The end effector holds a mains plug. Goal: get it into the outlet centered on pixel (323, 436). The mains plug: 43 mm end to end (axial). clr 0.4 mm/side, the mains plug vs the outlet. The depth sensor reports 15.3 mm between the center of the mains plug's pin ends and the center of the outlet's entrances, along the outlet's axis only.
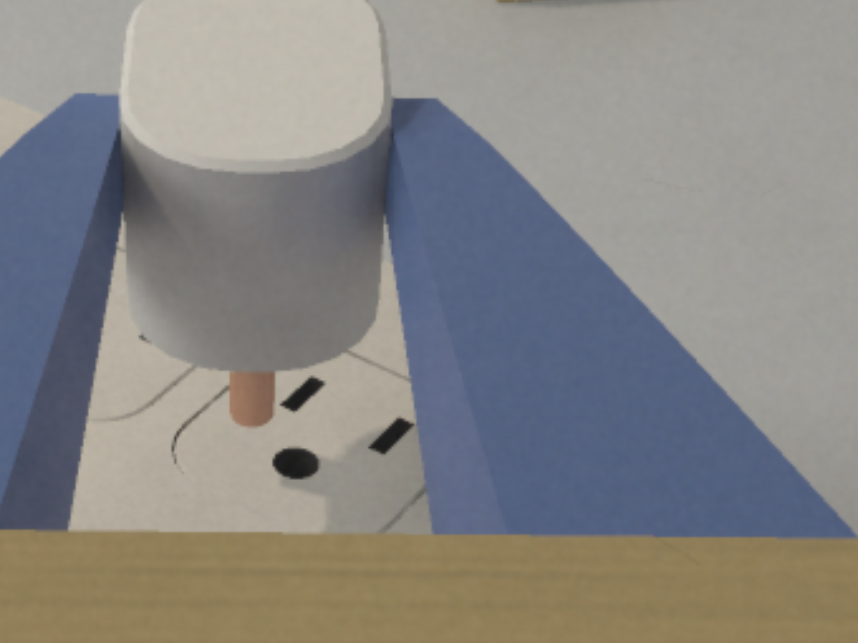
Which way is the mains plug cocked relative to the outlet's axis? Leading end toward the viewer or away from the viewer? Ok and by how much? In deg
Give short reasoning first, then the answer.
Leading end at (252, 378)
30 mm back along its center line: (255, 161)
If it were straight, that would be at (264, 151)
The difference has a component of 10.0 px toward the viewer
At about 5.31 px/mm, that's 10.0 / 5.31 = 1.9 mm
Its upper end leans asin(1.9 / 30) = 4° that way, so its leading end points away from the viewer
Answer: away, 4°
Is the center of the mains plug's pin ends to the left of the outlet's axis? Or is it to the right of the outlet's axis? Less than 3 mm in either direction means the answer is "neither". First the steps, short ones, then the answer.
Leading end at (252, 378), outlet at (323, 436)
Gap along the axis ≈ 15.3 mm
Pushed straight in, it lands at (246, 481)
Its miss has a component of 73.4 px to the left
Scale that way ≈ 8.53 px/mm
Offset = 73.4 / 8.53 = 8.6 mm
Answer: left
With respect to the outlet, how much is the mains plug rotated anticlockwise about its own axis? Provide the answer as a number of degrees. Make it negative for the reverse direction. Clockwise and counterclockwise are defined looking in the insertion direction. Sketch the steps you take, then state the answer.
Across its leading end, its midline runs from (188, 377) to (316, 379)
Matched to the outlet, that would run from (200, 353) to (305, 404)
So it's rolled about 35° anticlockwise
Answer: +35
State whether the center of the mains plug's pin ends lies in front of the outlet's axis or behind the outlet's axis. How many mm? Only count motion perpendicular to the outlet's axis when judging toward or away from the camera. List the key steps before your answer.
Leading end at (252, 378), outlet at (323, 436)
Gap along the axis ≈ 15.3 mm
Pushed straight in, it lands at (246, 481)
Its miss has a component of 49.7 px toward the viewer
Scale that way ≈ 5.69 px/mm
Offset = 49.7 / 5.69 = 8.7 mm
Answer: in front, 8.7 mm
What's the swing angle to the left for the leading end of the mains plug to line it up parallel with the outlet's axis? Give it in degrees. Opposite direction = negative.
+2
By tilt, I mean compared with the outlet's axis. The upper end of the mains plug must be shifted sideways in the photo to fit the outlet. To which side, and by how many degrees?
Right, 2°
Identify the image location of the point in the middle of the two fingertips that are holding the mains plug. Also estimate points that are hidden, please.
(255, 135)
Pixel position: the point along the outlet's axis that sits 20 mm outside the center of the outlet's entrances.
(334, 303)
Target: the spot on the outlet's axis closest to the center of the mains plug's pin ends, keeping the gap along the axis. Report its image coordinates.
(331, 335)
